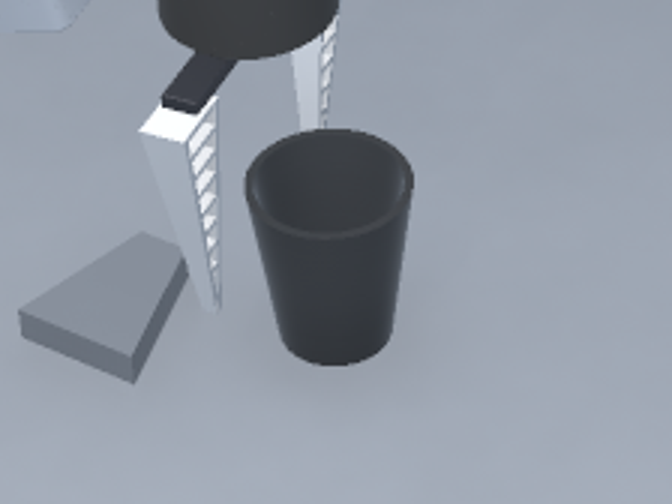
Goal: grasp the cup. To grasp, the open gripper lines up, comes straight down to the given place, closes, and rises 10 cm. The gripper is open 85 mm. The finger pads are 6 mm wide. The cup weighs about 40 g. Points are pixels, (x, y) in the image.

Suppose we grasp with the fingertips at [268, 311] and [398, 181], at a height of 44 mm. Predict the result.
It's held firmly, and lifts cleanly.
